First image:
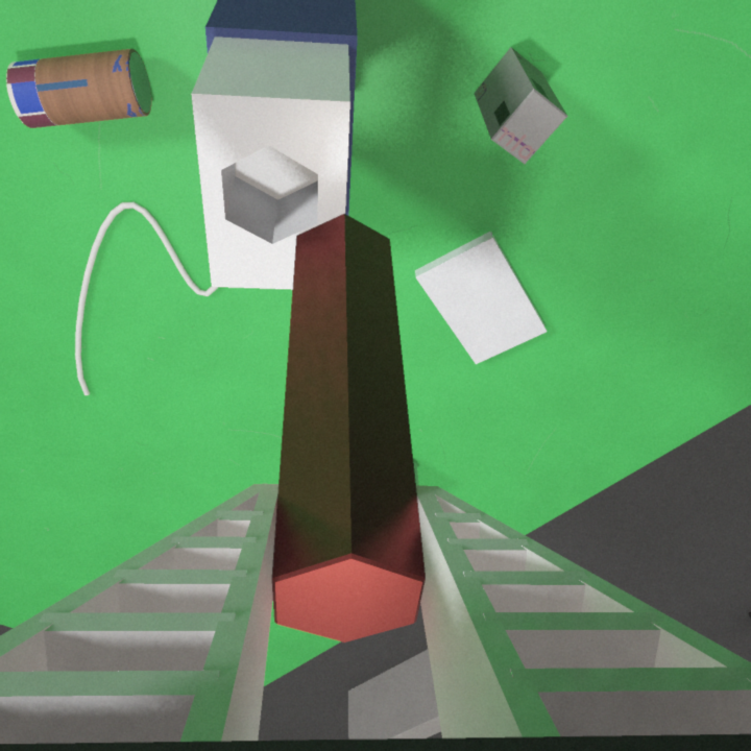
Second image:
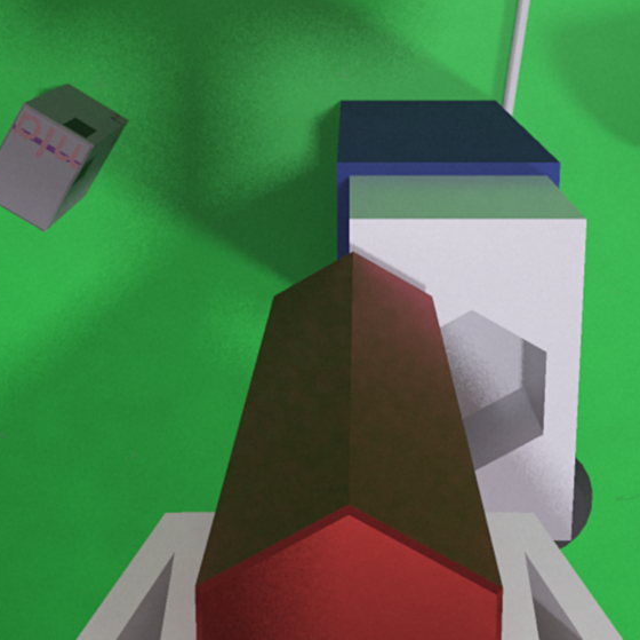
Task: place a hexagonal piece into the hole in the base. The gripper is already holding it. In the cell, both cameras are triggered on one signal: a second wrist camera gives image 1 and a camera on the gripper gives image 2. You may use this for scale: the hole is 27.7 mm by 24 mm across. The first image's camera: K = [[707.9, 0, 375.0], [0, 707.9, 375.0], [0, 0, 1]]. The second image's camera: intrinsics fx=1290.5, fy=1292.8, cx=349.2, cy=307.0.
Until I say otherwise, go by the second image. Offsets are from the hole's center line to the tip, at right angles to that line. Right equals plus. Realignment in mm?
17 mm

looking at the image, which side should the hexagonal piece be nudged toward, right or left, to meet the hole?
right

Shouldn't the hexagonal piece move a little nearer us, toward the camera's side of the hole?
No

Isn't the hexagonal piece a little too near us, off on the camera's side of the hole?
Yes

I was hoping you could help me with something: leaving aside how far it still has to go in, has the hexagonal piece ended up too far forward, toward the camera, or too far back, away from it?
forward
